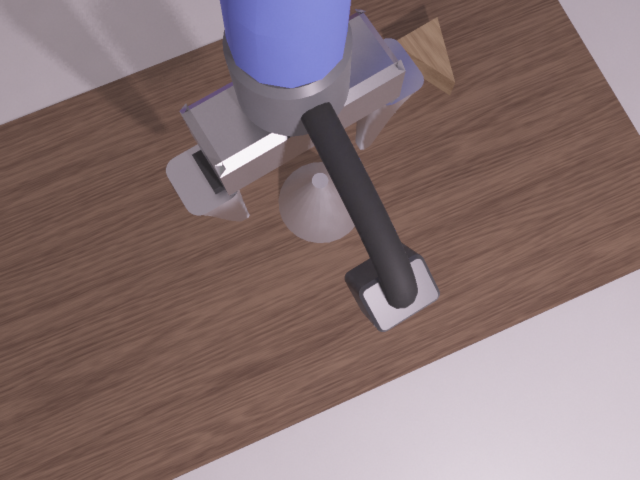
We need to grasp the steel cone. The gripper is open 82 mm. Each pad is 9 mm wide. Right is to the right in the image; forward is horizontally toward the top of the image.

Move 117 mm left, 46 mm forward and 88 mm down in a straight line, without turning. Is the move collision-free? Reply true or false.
true
